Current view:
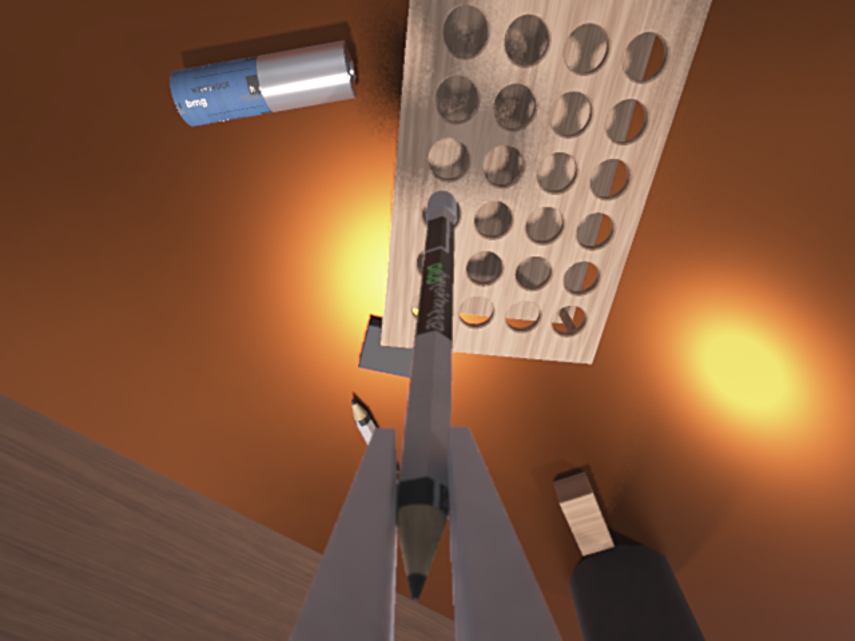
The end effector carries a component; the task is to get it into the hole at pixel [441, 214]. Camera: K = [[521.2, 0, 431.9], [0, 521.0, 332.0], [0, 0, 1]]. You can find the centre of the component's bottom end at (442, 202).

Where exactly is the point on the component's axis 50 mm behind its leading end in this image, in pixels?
(436, 284)
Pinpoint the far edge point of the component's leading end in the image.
(443, 213)
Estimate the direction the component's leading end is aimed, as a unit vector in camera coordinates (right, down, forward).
[0.04, -0.62, 0.78]
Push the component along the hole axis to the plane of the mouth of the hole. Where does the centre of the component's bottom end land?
(438, 180)
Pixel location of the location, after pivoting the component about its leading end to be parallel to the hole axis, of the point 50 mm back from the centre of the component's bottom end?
(450, 260)
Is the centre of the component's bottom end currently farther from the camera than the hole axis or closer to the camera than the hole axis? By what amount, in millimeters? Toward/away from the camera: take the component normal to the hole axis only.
Closer, 14 mm
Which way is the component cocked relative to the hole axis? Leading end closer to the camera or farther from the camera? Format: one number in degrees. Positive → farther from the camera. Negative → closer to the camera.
-7
